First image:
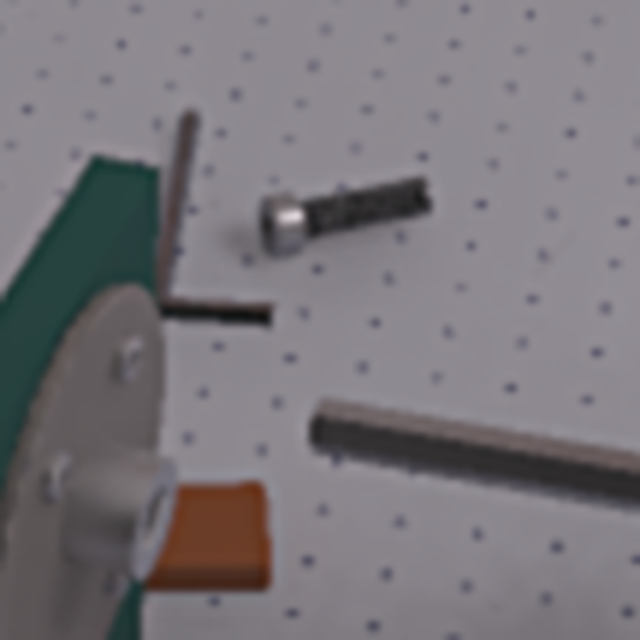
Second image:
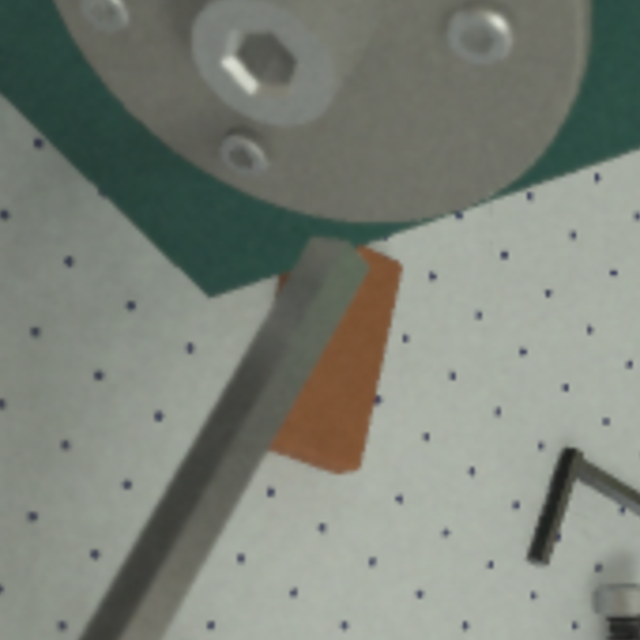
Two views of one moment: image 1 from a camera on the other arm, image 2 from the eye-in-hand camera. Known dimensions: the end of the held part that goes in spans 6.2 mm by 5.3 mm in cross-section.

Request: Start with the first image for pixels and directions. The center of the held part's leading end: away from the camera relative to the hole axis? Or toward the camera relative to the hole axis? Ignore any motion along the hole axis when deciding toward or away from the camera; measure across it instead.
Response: away
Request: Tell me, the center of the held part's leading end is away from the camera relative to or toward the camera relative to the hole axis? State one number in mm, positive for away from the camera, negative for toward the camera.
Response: 4.1
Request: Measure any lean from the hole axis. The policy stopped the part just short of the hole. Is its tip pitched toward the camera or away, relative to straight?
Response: Its tip is pitched away from the camera.
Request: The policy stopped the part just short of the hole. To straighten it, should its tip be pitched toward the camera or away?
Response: Its tip should be pitched toward the camera.
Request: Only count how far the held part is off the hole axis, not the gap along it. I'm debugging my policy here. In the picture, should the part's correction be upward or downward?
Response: Downward
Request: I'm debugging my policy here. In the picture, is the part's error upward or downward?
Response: Upward
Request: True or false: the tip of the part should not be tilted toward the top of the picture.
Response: False
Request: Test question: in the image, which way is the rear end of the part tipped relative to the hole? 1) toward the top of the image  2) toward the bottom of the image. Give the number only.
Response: 1
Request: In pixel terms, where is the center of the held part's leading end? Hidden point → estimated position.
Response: (314, 425)
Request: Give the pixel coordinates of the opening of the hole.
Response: (155, 519)
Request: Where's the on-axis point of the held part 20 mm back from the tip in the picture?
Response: (499, 458)
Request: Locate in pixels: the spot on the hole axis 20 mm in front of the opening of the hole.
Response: (334, 564)
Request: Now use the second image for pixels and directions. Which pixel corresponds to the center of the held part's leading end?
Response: (336, 259)
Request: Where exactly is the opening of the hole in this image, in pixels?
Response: (261, 64)
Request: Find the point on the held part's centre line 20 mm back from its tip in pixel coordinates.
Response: (228, 449)
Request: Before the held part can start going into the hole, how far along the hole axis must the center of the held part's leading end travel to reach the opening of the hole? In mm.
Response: 13.2 mm
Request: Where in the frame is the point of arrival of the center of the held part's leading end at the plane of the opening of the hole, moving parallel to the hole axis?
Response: (411, 137)
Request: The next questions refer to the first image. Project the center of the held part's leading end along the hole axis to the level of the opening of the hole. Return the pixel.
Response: (197, 397)
